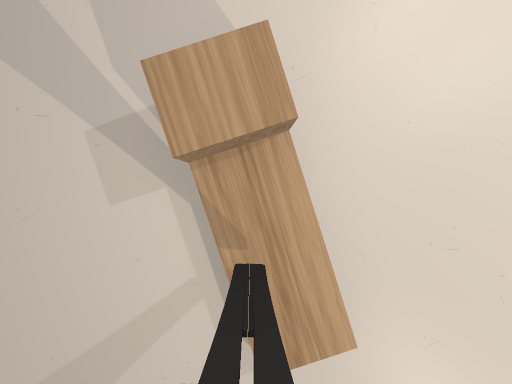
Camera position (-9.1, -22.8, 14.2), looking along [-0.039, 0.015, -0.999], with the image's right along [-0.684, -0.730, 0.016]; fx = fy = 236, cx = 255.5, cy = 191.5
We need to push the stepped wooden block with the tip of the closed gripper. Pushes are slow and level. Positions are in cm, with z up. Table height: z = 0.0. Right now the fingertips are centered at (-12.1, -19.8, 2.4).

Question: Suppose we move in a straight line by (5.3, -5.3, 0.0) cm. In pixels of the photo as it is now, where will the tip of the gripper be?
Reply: (255, 116)

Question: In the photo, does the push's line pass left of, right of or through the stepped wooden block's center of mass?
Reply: Through it

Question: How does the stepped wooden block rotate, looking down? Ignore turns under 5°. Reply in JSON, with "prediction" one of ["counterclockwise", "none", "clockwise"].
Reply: {"prediction": "none"}

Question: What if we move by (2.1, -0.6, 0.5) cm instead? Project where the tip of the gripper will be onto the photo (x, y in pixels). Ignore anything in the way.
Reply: (230, 230)
